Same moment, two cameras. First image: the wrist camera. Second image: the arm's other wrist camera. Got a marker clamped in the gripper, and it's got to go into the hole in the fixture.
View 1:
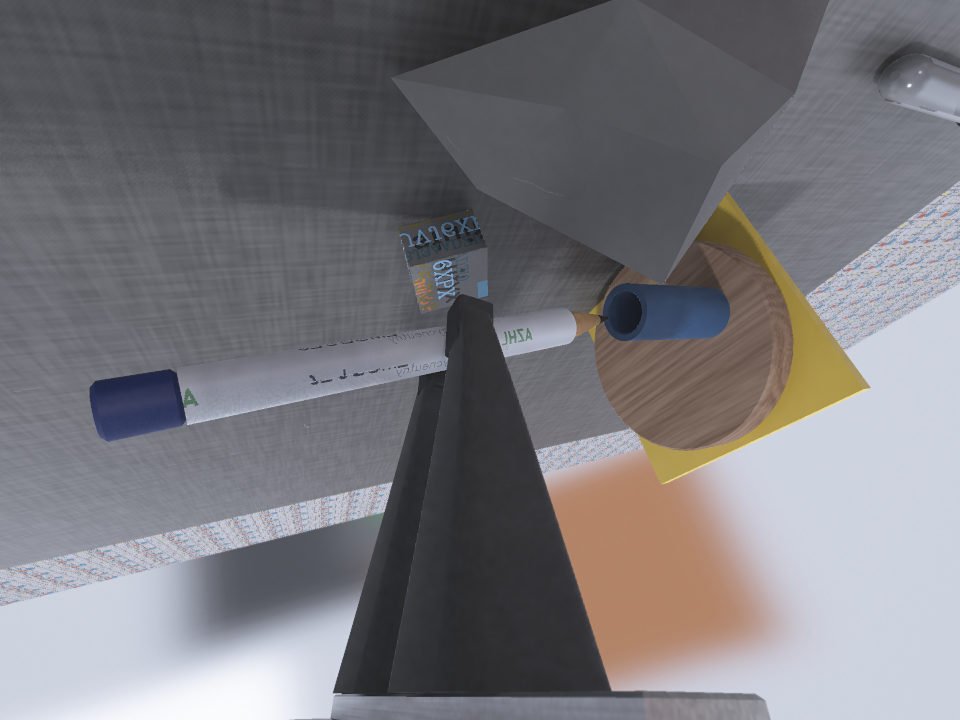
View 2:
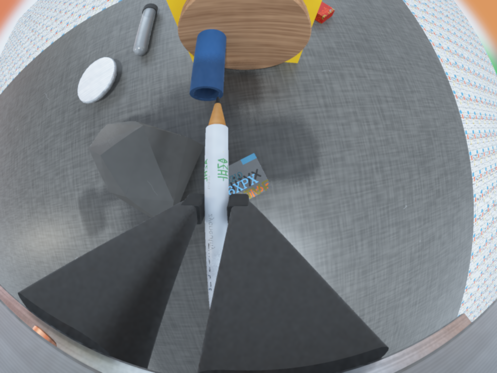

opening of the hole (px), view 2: (206, 94)
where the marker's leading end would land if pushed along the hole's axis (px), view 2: (218, 95)
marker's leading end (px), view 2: (218, 97)
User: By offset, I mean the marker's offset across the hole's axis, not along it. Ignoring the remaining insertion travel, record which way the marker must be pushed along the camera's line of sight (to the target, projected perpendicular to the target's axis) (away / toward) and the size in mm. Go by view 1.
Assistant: Toward, 6.7 mm
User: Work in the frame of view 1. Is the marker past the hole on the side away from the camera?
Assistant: Yes
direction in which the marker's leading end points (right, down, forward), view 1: [0.83, -0.17, 0.53]
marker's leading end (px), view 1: (606, 318)
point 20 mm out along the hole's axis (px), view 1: (579, 311)
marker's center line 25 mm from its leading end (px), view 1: (554, 327)
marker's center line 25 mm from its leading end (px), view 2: (216, 135)
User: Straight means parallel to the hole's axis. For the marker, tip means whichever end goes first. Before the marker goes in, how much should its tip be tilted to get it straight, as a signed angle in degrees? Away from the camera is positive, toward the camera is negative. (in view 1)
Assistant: -3°
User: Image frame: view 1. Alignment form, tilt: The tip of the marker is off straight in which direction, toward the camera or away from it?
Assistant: The tip is off straight by 3° away from the camera.
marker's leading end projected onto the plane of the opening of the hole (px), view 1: (609, 318)
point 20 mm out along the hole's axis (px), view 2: (204, 125)
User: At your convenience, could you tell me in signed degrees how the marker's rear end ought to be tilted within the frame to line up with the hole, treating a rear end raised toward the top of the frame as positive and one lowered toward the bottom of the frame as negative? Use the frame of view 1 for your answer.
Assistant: +7°
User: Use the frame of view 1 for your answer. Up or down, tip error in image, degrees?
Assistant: Up 7°
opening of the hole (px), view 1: (624, 312)
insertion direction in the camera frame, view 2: [0.00, -1.00, 0.03]
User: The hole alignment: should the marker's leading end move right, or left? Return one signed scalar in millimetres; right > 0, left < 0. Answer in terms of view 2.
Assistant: -7.0
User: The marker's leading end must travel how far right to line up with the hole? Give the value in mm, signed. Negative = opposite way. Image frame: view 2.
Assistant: -7.0
